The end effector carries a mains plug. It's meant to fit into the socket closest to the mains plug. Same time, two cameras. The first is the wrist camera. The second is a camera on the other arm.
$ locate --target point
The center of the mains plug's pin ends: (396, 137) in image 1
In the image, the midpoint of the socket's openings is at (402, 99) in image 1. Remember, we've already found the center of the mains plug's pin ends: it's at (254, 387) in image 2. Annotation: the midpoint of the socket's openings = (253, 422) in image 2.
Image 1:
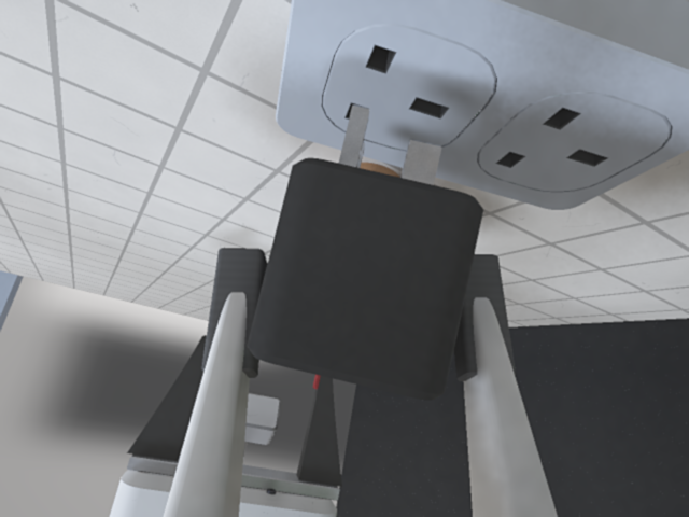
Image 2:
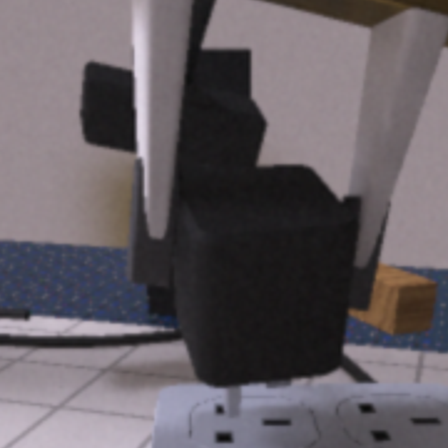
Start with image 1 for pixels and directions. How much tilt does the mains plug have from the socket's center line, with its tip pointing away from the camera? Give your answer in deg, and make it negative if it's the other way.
-13
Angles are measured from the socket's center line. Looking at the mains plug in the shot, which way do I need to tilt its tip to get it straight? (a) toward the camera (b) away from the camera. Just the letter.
b
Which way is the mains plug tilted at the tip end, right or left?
Right
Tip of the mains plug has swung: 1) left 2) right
2
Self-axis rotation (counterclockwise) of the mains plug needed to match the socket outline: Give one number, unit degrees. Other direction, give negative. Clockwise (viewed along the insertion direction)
-10
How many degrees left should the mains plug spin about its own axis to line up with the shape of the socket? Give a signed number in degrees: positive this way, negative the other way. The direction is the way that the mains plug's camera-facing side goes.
-10
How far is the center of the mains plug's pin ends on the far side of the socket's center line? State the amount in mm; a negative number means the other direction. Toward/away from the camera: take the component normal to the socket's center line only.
-0.2
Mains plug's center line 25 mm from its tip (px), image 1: (373, 233)
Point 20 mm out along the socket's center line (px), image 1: (391, 167)
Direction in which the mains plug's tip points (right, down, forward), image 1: [0.23, -0.97, 0.08]
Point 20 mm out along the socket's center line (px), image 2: (254, 361)
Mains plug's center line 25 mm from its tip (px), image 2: (256, 314)
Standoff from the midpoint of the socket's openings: 11.6 mm
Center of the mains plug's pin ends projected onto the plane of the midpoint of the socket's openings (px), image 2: (253, 422)
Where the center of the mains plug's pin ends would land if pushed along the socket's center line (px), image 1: (402, 99)
